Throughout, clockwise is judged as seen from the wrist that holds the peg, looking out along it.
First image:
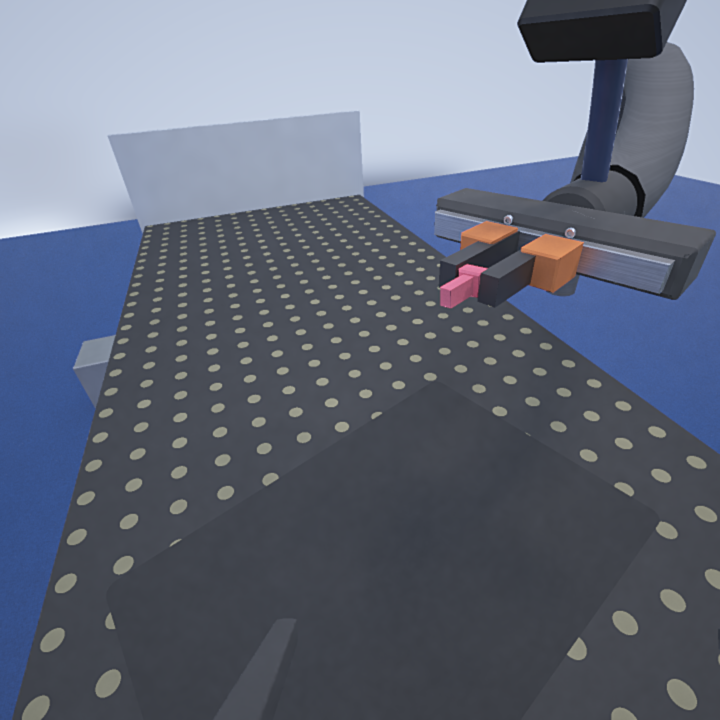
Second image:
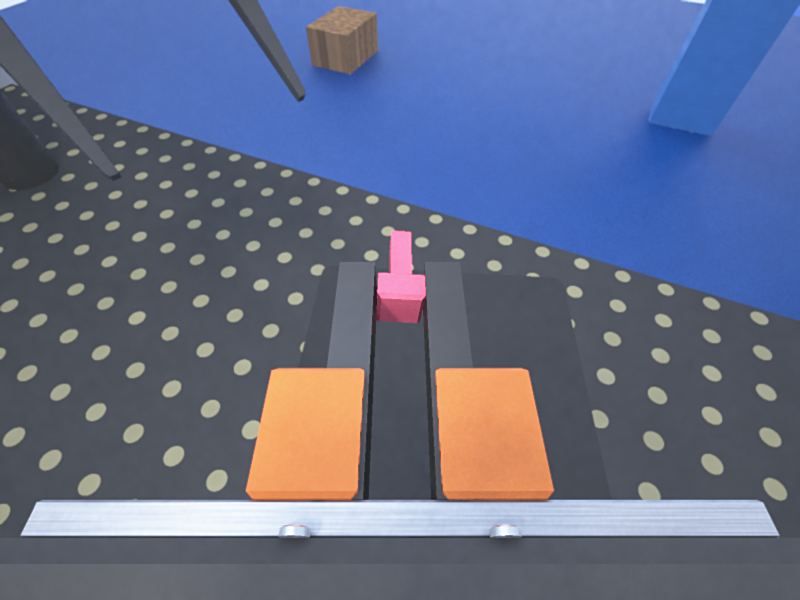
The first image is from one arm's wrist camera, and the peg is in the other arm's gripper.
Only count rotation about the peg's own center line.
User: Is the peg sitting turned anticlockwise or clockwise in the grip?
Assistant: Clockwise
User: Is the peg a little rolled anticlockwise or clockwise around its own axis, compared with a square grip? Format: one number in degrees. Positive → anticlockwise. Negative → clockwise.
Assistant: -5
